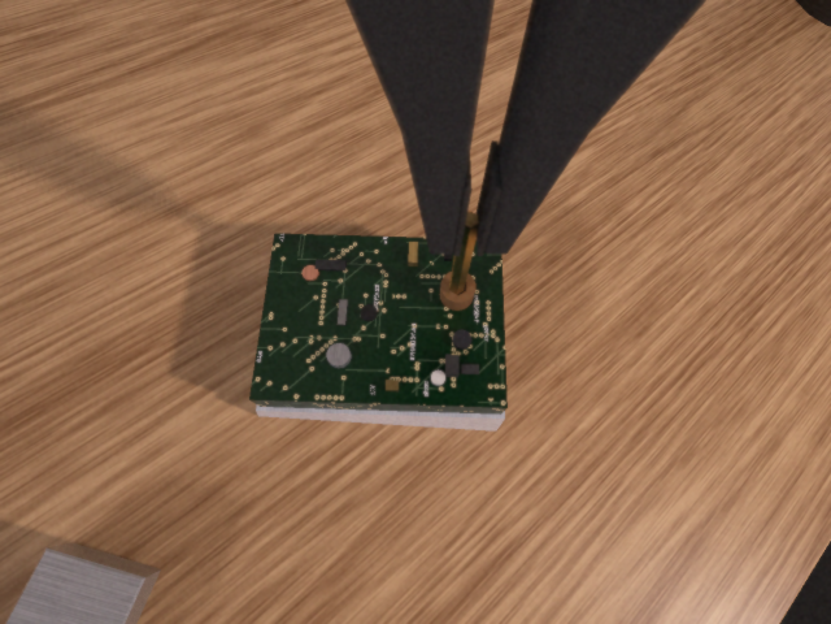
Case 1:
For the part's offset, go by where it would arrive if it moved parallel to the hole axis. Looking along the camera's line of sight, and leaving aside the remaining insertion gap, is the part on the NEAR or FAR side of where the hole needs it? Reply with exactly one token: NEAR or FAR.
NEAR
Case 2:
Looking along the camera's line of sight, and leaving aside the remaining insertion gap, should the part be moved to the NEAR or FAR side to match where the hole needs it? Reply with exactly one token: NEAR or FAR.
FAR
